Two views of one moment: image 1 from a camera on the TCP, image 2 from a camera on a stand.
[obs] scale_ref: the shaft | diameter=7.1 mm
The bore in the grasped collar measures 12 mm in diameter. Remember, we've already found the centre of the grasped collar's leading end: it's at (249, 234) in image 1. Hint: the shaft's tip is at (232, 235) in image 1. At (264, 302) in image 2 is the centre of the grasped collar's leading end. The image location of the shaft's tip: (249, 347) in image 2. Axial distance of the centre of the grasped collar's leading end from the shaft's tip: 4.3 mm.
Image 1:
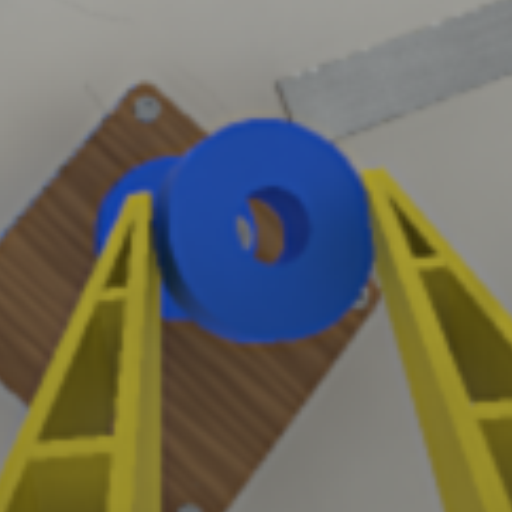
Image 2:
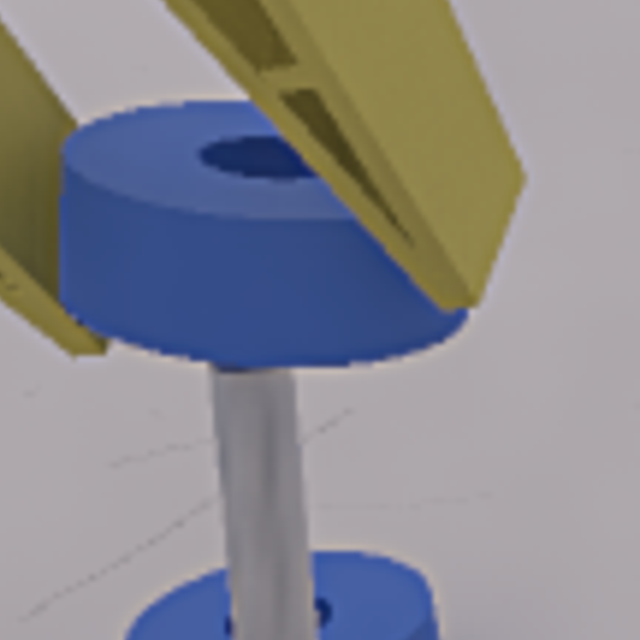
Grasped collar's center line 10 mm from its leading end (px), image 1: (269, 227)
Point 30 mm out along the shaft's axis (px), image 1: (279, 235)
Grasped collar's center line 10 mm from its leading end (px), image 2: (269, 185)
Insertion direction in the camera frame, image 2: [0.07, 0.89, 0.45]
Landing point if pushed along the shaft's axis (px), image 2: (268, 350)
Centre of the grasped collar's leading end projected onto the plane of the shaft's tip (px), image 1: (243, 234)
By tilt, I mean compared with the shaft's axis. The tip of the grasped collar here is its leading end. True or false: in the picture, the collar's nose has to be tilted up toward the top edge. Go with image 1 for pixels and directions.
True
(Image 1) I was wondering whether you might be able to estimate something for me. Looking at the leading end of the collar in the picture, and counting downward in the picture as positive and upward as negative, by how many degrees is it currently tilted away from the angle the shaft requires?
+7°
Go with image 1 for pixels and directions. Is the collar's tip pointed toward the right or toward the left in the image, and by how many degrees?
Toward the left, 4°
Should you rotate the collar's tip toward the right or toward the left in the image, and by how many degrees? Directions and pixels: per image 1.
Toward the right, 4°
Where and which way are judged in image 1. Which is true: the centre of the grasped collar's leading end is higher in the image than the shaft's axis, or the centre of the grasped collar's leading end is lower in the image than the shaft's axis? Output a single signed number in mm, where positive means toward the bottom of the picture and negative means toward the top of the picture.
0
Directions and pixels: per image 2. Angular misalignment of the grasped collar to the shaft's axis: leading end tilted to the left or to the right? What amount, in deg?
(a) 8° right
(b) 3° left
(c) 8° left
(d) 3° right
c
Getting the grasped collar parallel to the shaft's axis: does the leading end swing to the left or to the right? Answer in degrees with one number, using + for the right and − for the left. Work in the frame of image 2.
8
